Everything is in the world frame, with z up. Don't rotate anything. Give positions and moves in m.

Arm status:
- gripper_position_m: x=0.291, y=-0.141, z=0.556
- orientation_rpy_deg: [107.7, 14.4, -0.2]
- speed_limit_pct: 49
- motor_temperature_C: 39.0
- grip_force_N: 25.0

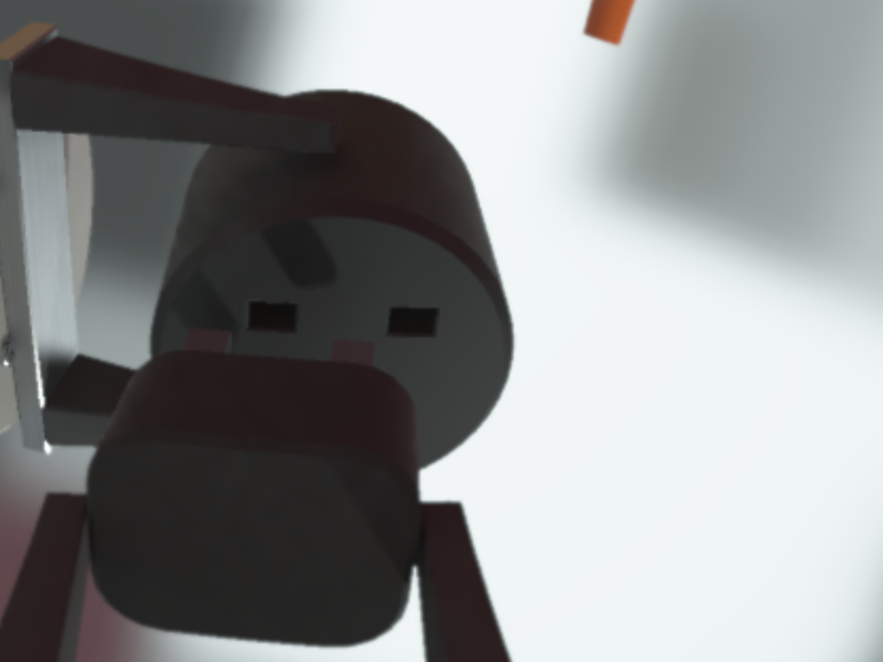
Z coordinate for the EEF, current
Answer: 0.556 m
